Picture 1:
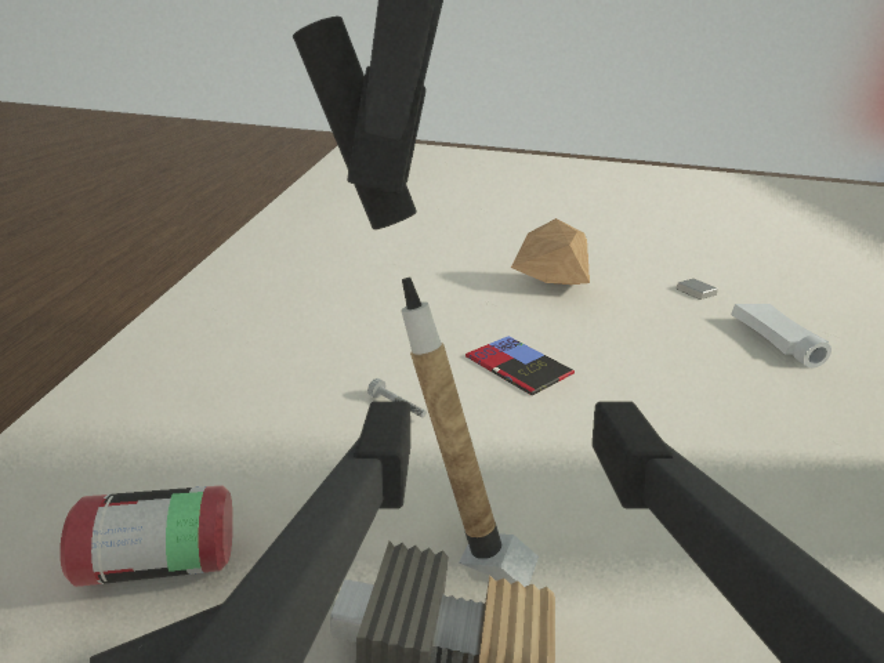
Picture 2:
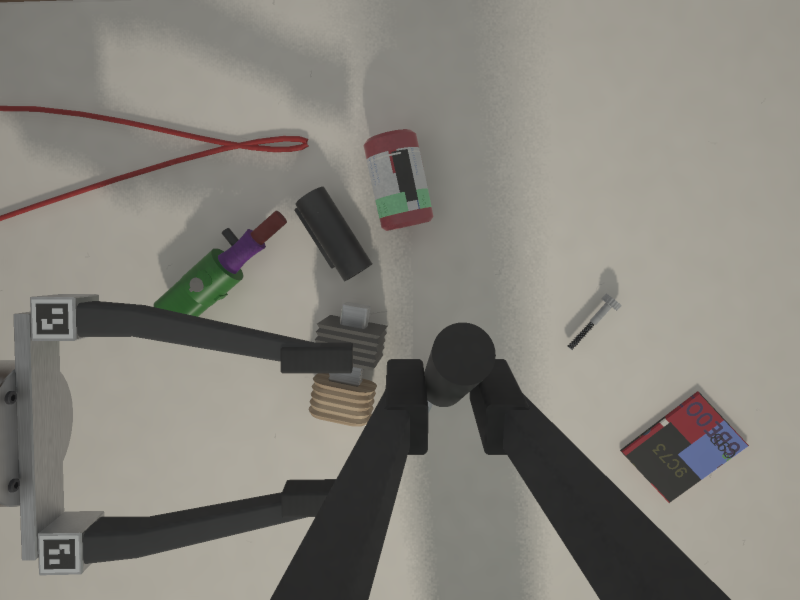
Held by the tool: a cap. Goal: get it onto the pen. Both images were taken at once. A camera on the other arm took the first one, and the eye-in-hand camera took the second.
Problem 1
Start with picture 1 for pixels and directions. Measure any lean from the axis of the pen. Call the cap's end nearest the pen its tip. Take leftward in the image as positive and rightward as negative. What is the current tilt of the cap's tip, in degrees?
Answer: -6°
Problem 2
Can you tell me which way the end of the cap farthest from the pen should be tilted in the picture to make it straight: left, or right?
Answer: Right
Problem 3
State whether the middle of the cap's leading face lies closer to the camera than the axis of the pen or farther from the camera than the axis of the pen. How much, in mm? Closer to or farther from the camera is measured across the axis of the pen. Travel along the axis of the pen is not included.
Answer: closer, 0.7 mm
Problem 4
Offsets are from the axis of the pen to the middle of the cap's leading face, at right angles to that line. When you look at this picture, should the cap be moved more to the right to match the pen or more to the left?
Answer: left
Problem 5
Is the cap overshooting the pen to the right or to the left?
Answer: right
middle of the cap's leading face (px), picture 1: (395, 221)
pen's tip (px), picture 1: (406, 278)
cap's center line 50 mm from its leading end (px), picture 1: (324, 44)
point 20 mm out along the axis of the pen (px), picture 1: (387, 214)
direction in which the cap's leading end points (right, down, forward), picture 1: [0.35, 0.89, 0.31]
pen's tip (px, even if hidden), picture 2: (439, 381)
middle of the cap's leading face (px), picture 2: (443, 384)
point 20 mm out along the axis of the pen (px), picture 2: (445, 379)
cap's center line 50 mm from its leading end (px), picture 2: (461, 357)
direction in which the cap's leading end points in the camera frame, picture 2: [0.00, 0.30, 0.95]
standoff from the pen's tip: 17.7 mm
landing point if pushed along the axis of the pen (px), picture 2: (438, 386)
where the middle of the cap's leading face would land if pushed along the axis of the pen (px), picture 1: (411, 277)
